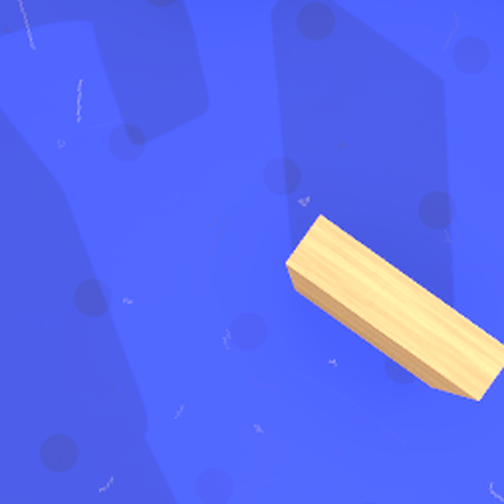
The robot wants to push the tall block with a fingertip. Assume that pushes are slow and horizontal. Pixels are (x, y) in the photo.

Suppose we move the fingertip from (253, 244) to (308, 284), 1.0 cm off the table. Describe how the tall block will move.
It slides along with almost no turn.
